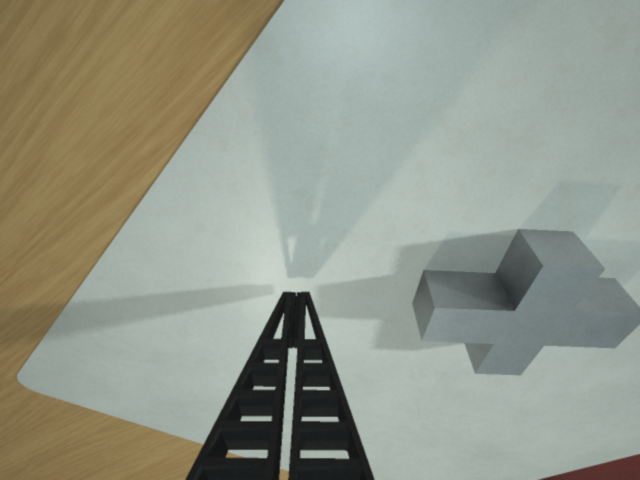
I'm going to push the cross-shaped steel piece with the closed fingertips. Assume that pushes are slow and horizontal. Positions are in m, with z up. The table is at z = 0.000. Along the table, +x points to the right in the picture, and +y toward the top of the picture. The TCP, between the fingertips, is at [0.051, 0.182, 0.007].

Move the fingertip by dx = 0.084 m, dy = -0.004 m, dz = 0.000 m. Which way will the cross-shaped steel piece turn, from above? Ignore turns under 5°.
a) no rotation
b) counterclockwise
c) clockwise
a
